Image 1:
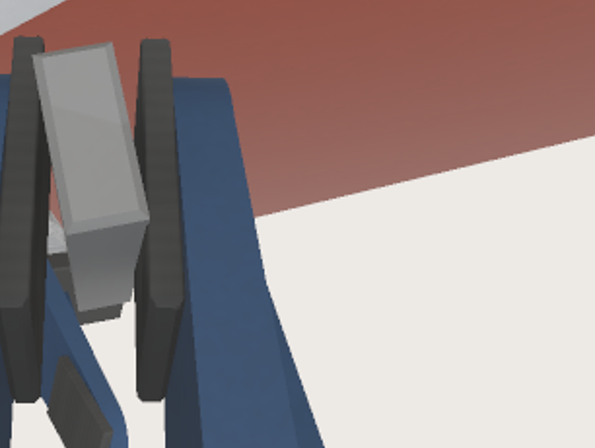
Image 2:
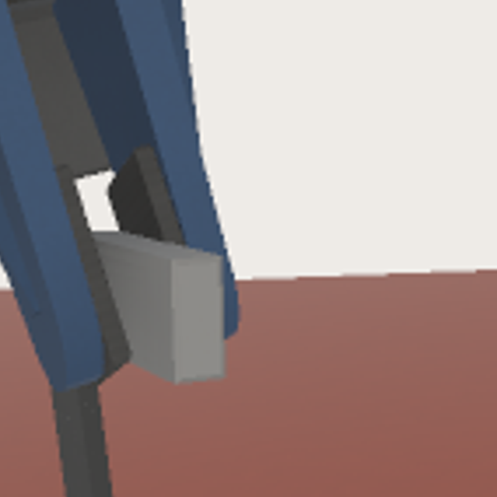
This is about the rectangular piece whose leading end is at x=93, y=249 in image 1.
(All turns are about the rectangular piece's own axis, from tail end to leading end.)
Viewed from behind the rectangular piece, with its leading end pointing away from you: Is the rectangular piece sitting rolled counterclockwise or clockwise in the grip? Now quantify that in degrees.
counterclockwise, 11.3 degrees
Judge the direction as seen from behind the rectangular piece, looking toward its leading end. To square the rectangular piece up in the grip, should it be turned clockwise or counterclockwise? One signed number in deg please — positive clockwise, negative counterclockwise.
+11.3
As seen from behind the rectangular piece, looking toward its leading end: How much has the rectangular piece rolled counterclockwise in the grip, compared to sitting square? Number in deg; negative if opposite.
+11.3
